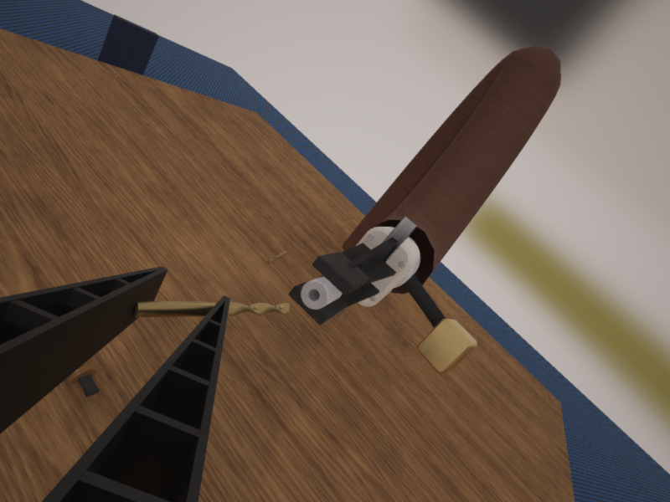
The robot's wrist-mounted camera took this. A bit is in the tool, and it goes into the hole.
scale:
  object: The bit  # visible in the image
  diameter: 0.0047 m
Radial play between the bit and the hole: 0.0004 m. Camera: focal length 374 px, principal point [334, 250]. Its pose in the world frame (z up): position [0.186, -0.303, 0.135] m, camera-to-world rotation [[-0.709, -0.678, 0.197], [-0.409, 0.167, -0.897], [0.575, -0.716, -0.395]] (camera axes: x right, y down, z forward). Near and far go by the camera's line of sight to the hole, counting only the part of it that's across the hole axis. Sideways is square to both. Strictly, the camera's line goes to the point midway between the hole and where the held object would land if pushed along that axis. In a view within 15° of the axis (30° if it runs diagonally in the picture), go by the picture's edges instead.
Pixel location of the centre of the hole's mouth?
[314, 295]
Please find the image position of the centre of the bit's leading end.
[287, 309]
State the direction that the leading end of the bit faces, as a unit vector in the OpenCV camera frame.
[0.68, 0.11, 0.72]
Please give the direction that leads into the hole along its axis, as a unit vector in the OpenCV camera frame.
[0.32, -0.06, 0.95]
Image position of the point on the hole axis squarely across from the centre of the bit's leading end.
[290, 305]
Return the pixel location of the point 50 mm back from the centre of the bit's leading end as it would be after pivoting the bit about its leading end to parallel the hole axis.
[204, 348]
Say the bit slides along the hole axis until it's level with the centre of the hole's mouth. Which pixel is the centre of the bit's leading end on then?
[311, 298]
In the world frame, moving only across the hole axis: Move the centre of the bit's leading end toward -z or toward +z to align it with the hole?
+z
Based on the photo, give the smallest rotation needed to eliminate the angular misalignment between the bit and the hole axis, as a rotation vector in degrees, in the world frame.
[10, -4, 24]
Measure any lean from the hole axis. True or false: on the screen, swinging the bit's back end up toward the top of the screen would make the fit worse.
True
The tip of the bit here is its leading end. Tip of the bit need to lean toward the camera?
No
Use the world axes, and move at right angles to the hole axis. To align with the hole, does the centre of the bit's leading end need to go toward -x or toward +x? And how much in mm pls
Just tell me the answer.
0.0 mm
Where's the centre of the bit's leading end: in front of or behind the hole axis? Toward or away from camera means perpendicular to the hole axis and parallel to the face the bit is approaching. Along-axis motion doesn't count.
Behind
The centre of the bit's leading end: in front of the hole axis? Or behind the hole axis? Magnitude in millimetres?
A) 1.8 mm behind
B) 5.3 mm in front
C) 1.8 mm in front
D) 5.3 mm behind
A
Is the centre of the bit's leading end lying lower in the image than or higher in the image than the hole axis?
Lower
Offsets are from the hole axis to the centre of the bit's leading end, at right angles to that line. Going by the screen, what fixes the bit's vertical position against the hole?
Bring it higher
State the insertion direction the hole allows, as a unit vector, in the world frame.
[0.00, -0.99, -0.15]
